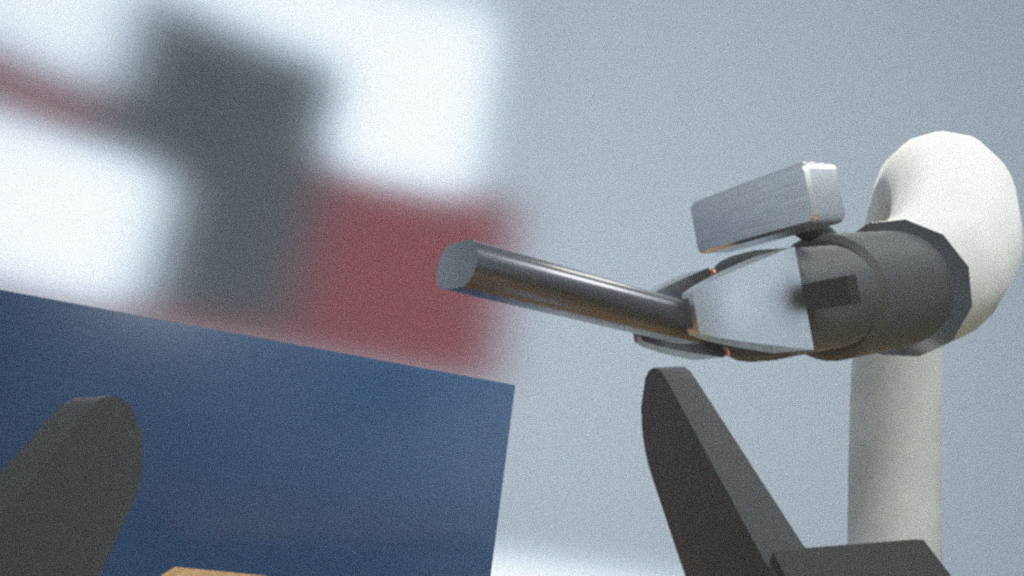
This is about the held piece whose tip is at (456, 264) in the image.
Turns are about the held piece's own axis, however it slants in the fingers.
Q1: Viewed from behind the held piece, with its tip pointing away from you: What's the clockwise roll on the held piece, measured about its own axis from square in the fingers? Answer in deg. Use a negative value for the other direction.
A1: -4.5
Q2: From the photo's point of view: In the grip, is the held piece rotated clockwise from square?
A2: Yes
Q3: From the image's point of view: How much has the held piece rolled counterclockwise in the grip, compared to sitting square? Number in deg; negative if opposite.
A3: -4.5
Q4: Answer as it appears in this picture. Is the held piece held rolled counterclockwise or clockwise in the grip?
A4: Clockwise
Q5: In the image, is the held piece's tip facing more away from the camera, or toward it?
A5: Toward
